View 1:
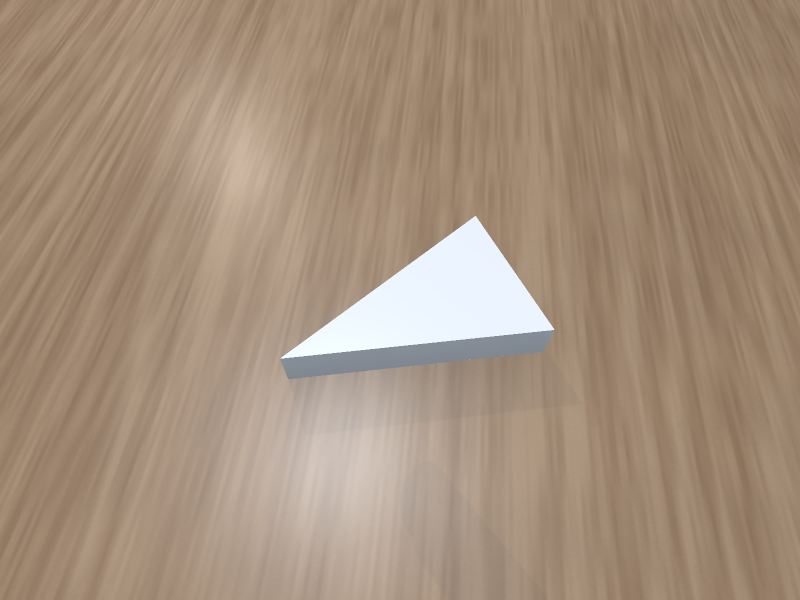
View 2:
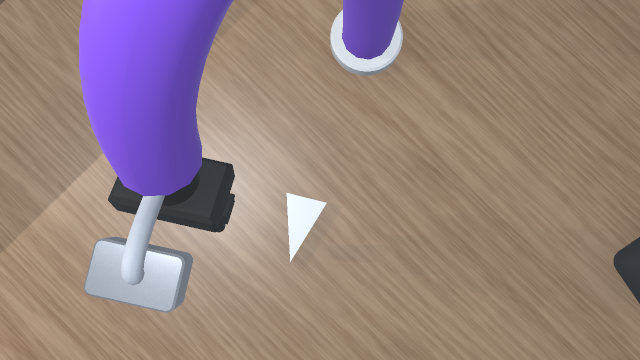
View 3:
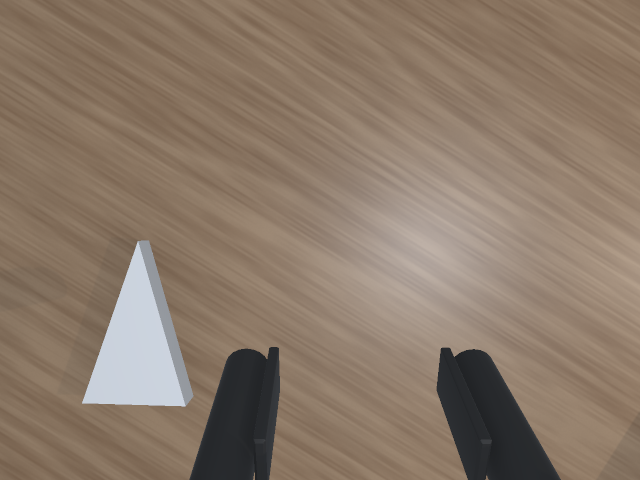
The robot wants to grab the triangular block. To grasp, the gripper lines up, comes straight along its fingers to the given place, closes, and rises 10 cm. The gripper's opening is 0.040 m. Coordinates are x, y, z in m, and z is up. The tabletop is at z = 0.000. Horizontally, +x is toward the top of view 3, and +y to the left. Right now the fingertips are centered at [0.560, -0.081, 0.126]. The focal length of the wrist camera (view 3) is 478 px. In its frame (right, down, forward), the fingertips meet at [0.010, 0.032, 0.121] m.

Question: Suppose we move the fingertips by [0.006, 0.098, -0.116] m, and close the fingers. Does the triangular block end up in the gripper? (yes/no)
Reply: yes

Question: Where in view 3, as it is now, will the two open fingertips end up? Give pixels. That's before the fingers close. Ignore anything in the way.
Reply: [101, 289] and [182, 290]

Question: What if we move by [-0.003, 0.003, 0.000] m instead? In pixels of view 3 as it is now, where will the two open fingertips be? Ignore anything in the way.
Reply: [268, 379] and [427, 380]

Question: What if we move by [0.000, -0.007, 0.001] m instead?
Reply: [305, 369] and [465, 369]

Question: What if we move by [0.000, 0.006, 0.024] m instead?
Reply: [237, 402] and [436, 402]

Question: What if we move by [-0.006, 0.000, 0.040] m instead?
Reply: [259, 473] and [497, 474]
